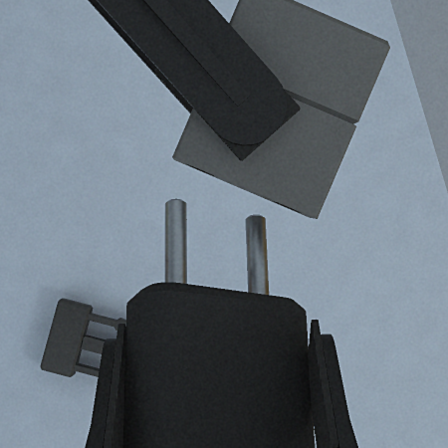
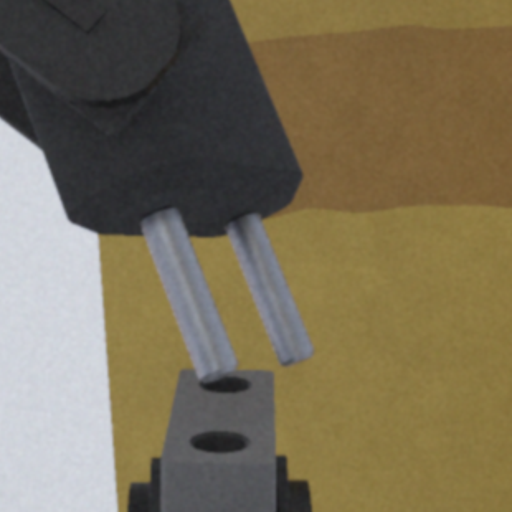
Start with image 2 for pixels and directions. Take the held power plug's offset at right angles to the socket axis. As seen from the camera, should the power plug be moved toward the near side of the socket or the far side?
far
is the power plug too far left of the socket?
no
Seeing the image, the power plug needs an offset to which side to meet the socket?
The left
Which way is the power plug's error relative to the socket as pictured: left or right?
Right
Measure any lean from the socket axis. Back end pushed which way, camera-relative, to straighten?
Toward the camera.
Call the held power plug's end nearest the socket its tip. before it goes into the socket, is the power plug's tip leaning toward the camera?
yes
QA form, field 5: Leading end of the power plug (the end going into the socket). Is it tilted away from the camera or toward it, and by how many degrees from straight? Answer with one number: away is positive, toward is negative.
-24°
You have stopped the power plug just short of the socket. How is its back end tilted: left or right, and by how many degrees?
Left, 22°
